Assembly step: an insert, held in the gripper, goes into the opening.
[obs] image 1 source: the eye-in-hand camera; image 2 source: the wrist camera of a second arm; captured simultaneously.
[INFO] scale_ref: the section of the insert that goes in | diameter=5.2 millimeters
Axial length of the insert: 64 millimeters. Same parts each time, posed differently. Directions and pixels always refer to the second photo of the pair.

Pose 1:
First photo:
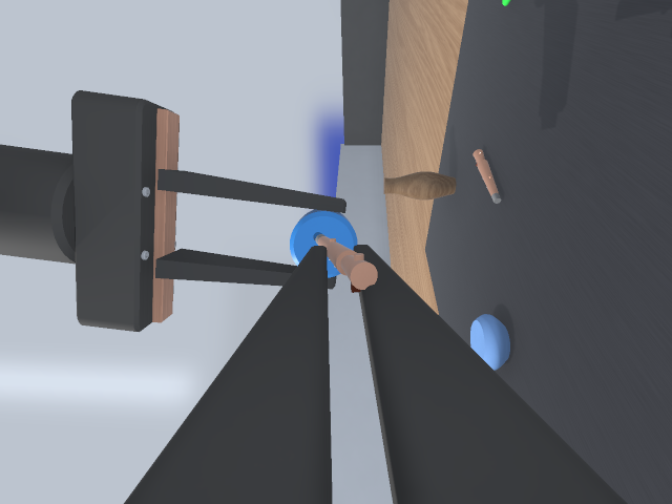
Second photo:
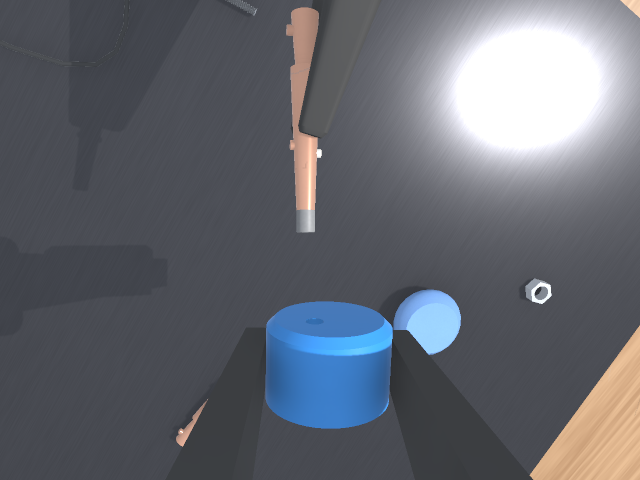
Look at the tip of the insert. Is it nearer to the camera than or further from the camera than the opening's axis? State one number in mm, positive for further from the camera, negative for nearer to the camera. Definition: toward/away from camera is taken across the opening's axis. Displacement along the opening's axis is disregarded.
1.3
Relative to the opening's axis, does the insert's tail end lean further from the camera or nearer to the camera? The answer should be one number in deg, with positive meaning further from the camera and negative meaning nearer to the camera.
12
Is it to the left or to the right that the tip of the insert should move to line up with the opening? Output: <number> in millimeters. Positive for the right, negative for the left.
3.2
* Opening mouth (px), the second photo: [314, 321]
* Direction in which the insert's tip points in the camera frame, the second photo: [0.01, 1.00, -0.04]

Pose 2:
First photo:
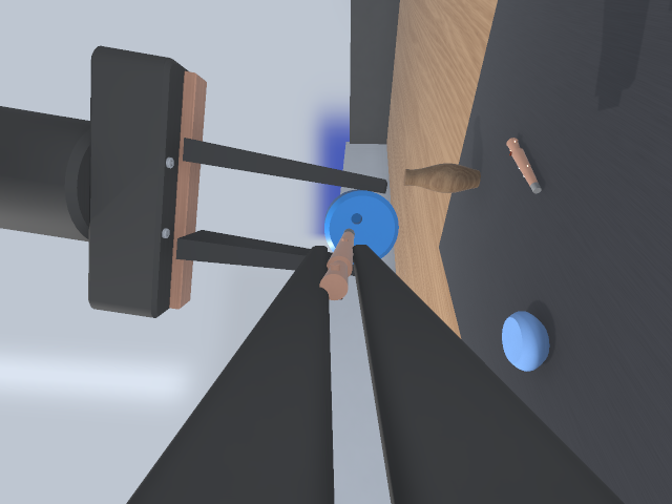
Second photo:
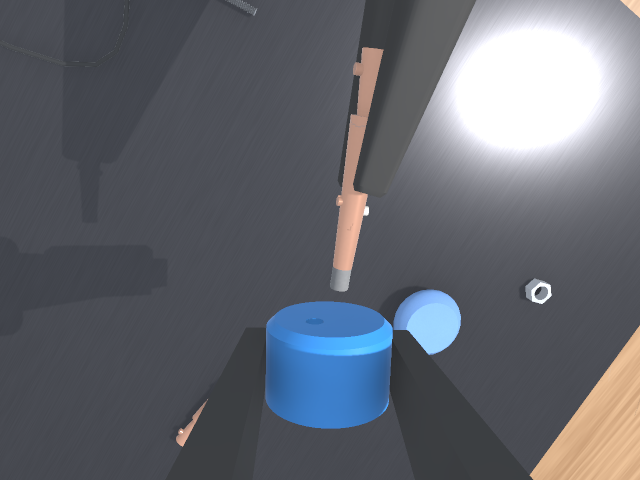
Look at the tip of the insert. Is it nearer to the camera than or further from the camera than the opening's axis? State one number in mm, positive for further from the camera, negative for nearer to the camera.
-3.1
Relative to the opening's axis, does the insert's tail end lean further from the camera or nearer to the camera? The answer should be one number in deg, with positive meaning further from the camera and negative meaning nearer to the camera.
-7
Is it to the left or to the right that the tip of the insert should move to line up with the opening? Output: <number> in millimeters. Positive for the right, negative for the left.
-6.6
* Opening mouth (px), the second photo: [314, 321]
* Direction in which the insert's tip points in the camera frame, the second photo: [-0.15, 0.95, 0.27]
